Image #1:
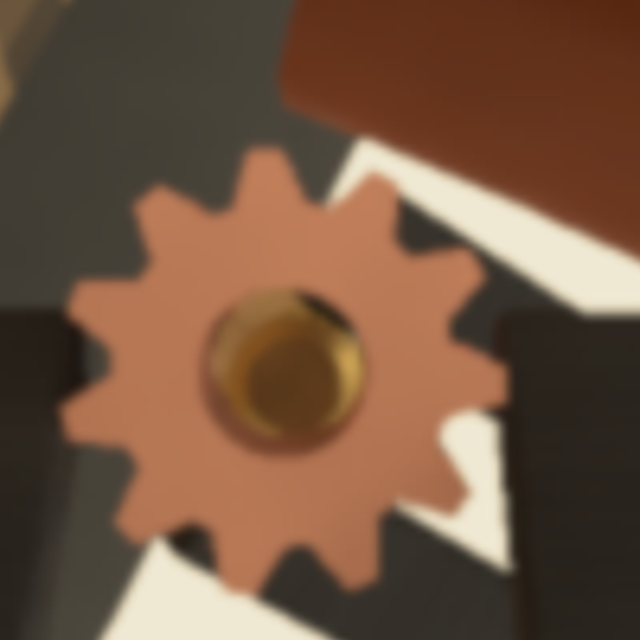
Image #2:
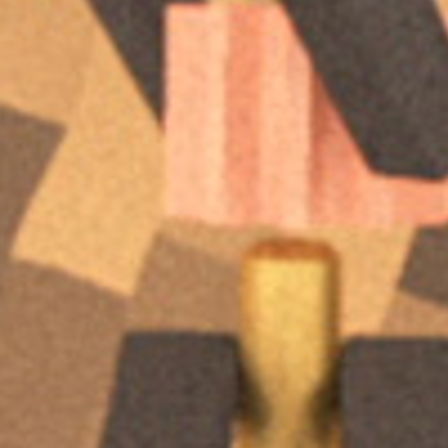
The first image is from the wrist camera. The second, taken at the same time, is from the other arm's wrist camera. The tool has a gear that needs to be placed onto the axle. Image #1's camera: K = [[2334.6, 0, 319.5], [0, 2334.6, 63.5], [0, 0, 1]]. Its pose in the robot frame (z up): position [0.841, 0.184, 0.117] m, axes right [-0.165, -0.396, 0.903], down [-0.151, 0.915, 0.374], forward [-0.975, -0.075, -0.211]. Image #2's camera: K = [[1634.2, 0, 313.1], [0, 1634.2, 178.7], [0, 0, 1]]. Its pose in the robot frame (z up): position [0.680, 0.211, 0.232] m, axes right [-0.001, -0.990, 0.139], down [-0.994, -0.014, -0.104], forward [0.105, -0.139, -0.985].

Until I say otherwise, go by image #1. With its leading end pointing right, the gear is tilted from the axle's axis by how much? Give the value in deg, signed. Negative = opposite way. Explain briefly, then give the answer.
Leading end at x=289, y=360
10 mm back along its center line: x=286, y=366
If it were straight, that would be at x=286, y=366
The difference has a component of 0.0 px left
At about 16.56 px/mm, that's 0.0 / 16.56 = 0.0 mm
Its rear end leans asin(0.0 / 10) = 0° that way
Answer: 0
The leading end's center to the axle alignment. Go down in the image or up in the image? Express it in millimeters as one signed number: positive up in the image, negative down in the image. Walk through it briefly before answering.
Leading end at x=289, y=360, axle at x=295, y=386
Gap along the axis ≈ 2.3 mm
Pushed straight on, it lands at x=290, y=358
Its miss has a component of 27.5 px up in the image
Scale that way ≈ 15.36 px/mm
Offset = 27.5 / 15.36 = 1.8 mm
Answer: -1.8
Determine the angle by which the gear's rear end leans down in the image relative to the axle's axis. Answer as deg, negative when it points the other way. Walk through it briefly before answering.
Leading end at x=289, y=360
10 mm back along its center line: x=286, y=366
If it were straight, that would be at x=286, y=366
The difference has a component of 0.0 px up in the image
At about 16.68 px/mm, that's 0.0 / 16.68 = 0.0 mm
Its rear end leans asin(0.0 / 10) = 0° that way
Answer: 0
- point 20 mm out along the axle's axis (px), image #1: x=287, y=404
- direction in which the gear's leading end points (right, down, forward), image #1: [0.01, 0.09, 1.00]
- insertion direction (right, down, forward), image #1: [0.01, 0.09, 1.00]
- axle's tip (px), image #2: x=292, y=241
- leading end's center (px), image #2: x=308, y=214
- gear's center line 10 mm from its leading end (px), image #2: x=311, y=100
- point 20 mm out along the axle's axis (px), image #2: x=297, y=11
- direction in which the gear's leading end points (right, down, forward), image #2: [-0.02, 1.00, 0.06]
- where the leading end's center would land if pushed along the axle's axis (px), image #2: x=308, y=240
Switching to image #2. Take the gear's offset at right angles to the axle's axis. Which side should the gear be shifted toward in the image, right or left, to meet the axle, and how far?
Left, 1.4 mm
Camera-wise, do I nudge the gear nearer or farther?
nearer
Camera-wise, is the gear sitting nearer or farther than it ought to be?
farther
